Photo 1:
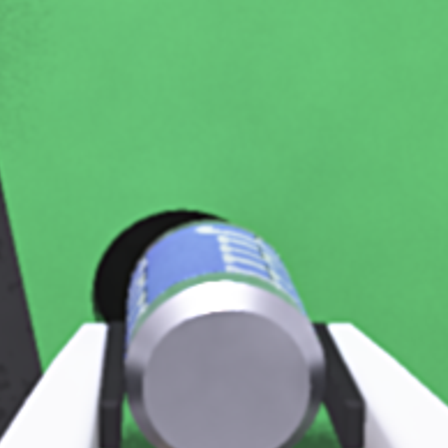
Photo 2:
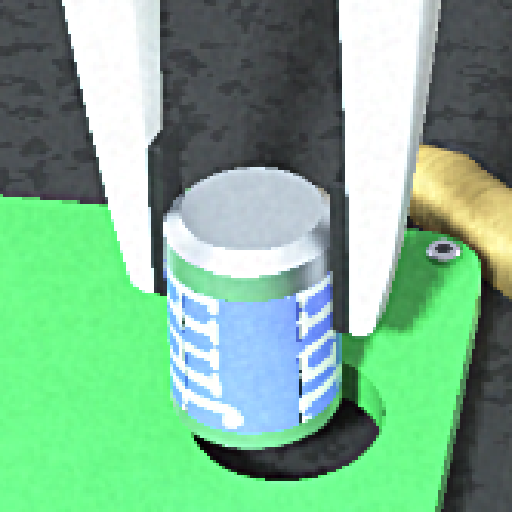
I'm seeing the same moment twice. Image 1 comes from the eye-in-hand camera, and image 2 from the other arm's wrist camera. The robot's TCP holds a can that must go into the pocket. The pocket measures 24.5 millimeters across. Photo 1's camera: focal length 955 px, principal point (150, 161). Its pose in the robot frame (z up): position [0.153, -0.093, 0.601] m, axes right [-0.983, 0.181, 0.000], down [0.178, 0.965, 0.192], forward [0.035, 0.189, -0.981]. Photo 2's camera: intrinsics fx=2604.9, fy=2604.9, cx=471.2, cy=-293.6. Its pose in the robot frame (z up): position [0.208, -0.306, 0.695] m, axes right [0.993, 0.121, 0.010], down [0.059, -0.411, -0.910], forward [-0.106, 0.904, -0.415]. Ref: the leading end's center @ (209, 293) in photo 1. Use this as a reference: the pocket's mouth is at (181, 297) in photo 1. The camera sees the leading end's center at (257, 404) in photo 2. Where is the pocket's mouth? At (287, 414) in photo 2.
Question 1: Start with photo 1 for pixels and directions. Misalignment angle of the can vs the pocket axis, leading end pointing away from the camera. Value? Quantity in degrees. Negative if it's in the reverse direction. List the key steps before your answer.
If it were straight, the can would be seen about 19° from end-on
It's seen about 19° from end-on
Its tail end leans 19 - 19 = 0°
Answer: 0
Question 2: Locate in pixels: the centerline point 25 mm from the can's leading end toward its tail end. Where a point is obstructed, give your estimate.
(223, 370)
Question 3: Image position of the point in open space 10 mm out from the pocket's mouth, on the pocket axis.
(184, 323)
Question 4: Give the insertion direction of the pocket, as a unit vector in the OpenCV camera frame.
[0.00, -0.19, 0.98]
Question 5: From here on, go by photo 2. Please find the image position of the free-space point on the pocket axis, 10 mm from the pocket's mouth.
(286, 350)
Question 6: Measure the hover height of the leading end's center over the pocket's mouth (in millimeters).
1.5 mm
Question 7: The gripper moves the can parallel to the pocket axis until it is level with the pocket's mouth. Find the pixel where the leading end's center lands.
(257, 413)
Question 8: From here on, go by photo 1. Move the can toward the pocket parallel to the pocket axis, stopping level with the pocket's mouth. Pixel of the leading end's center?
(208, 290)
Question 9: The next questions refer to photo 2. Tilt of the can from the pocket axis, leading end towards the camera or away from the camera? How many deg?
0 deg
